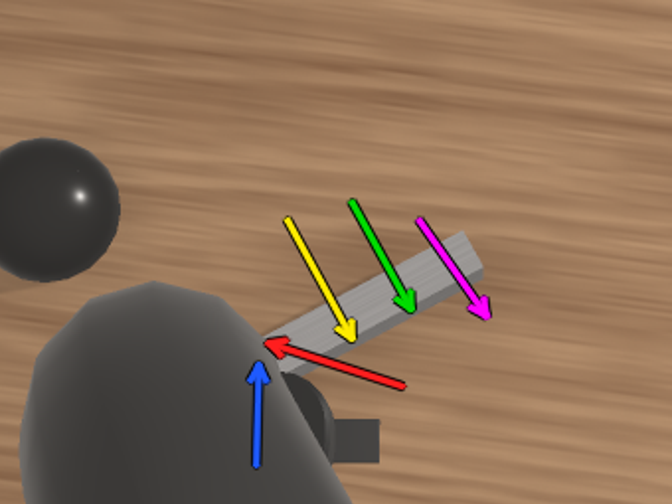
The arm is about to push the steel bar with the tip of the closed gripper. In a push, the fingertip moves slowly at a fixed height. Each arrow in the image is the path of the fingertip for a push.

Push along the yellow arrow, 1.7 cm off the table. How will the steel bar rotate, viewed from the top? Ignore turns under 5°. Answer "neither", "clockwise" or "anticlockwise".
anticlockwise
